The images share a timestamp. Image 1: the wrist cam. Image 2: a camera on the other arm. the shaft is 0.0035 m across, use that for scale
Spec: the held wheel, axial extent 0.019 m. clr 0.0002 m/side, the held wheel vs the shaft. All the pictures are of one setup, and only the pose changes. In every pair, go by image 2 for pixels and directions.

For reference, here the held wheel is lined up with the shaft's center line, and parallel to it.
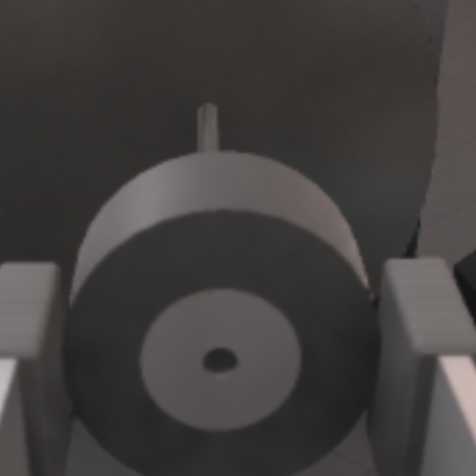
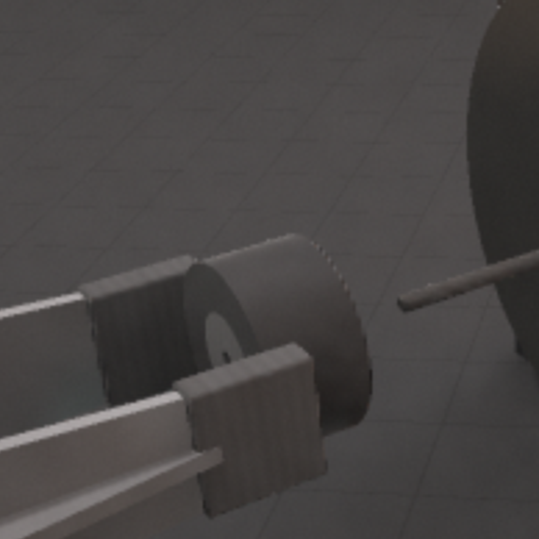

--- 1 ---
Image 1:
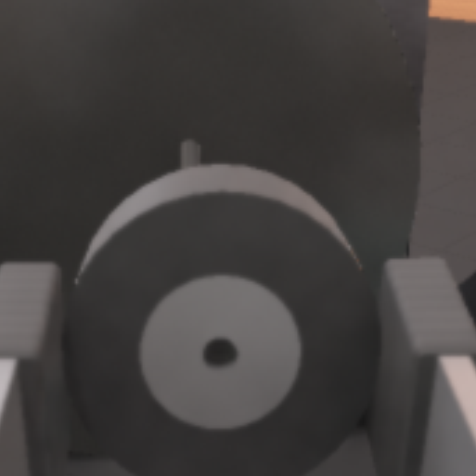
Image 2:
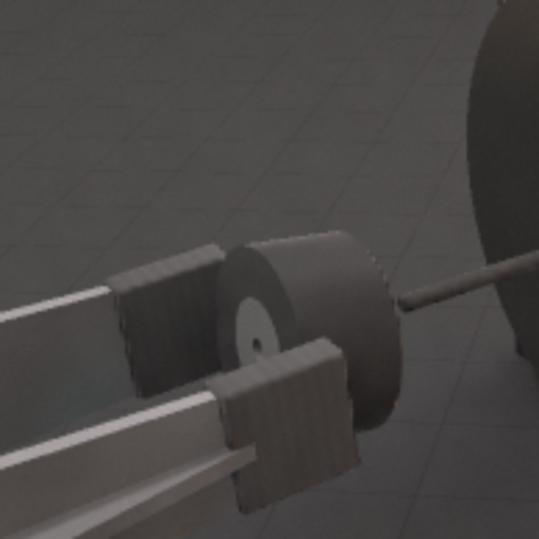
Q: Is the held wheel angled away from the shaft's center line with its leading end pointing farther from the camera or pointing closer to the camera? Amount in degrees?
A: Farther, 4 degrees
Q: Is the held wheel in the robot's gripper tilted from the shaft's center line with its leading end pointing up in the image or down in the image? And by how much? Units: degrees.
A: Down, 7 degrees
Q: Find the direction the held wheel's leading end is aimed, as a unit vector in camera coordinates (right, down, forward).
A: [0.81, -0.18, 0.56]
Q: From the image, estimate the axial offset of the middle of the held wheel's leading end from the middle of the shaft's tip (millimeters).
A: 11.7 mm

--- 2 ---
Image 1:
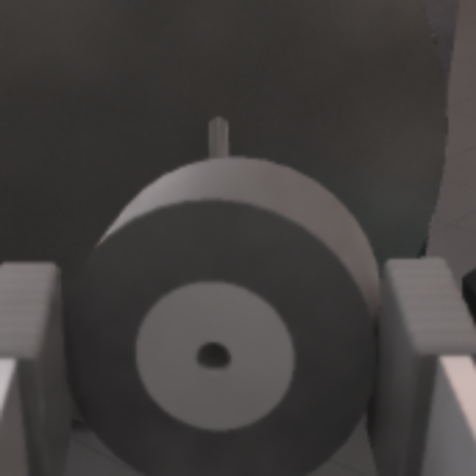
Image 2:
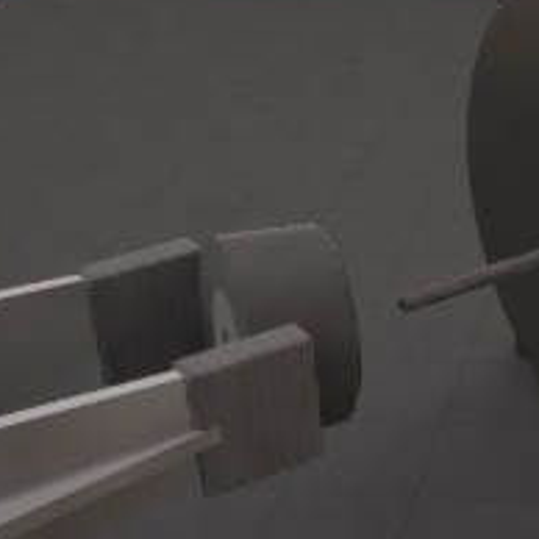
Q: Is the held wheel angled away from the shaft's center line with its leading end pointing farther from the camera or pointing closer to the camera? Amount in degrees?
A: Closer, 6 degrees
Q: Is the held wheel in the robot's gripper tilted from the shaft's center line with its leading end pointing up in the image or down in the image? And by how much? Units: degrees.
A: Down, 10 degrees
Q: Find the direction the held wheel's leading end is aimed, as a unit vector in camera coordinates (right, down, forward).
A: [0.90, -0.15, 0.41]
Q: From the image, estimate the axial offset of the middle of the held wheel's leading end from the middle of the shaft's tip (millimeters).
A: 15.1 mm
